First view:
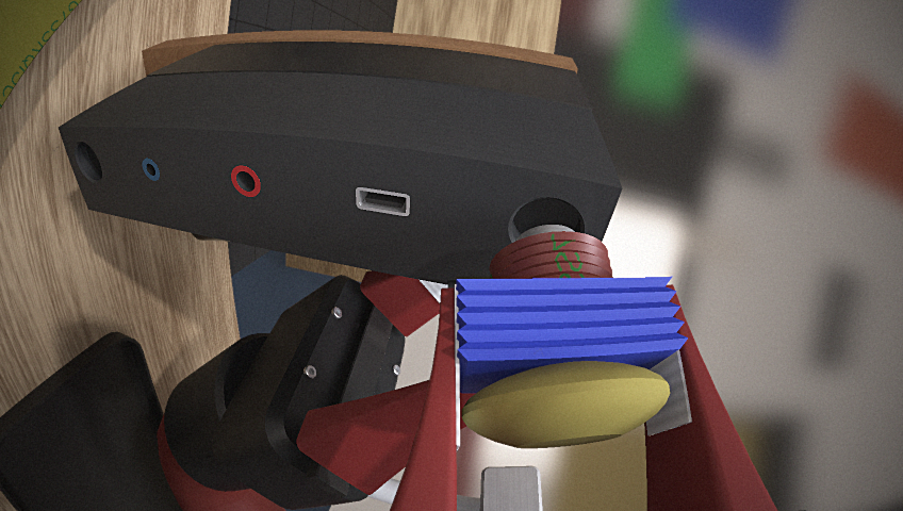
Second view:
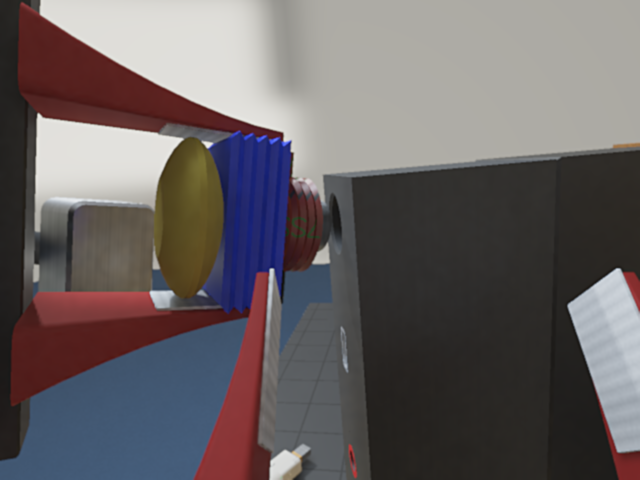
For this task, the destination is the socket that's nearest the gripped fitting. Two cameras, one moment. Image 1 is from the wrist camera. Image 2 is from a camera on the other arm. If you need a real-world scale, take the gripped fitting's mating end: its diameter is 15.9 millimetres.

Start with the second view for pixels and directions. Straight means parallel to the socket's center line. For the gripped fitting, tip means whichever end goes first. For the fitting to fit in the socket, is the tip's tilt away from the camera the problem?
Yes
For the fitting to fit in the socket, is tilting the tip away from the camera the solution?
No
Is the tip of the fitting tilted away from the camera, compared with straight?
Yes
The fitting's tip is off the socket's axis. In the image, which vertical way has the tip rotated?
Down
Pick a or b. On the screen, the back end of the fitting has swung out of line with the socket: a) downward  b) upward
b
